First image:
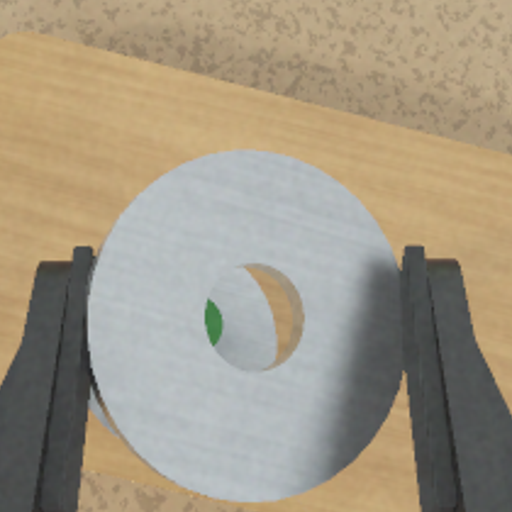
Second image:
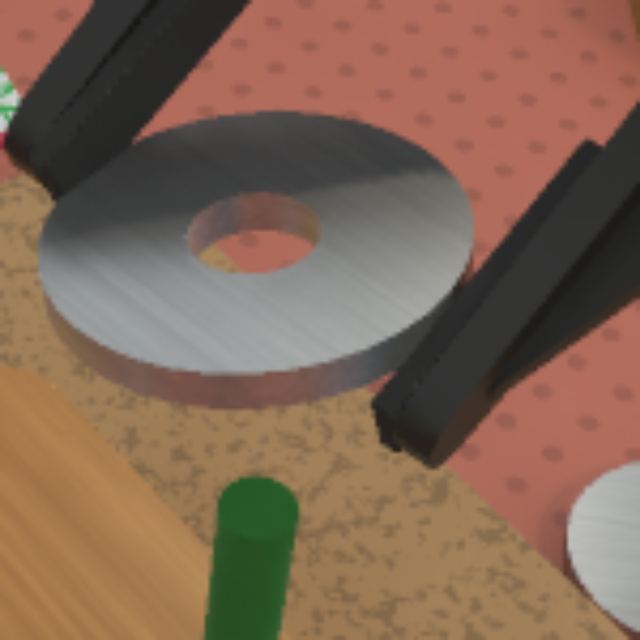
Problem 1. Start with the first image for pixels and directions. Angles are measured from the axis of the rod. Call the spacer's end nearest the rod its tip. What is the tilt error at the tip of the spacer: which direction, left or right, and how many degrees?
Left, 11.2°
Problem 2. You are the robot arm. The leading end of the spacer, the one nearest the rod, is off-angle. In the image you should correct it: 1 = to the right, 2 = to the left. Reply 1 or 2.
1
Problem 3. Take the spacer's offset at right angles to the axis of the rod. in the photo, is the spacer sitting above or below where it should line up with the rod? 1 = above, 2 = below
2
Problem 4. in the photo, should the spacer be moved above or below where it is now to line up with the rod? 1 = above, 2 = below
1
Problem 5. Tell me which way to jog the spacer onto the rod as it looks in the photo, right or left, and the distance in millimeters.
Left, 4.1 millimeters
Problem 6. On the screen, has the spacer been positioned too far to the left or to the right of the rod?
It has been positioned too far to the right.
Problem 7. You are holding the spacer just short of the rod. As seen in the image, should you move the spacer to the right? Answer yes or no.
No
